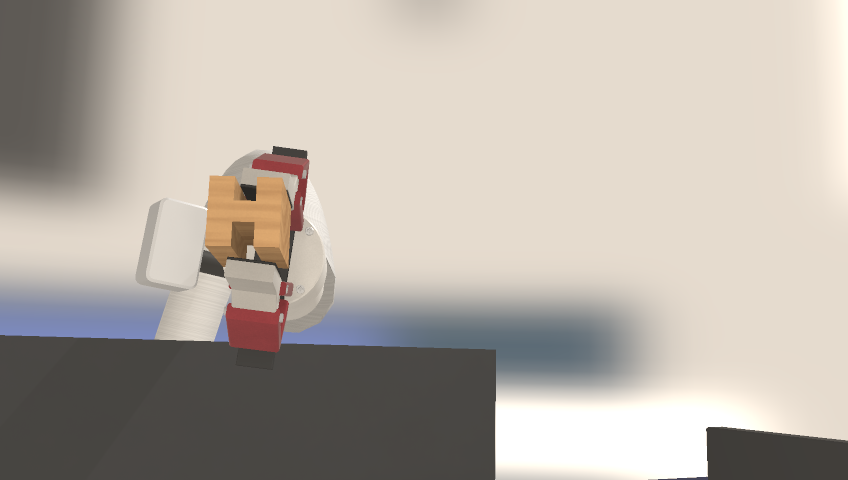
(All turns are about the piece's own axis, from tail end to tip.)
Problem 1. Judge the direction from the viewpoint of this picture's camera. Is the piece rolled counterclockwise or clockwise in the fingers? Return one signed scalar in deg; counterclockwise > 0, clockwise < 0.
+6
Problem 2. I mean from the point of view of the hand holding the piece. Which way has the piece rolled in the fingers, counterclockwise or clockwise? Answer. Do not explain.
Clockwise
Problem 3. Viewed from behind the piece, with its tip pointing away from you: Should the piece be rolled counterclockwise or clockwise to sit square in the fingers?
Counterclockwise
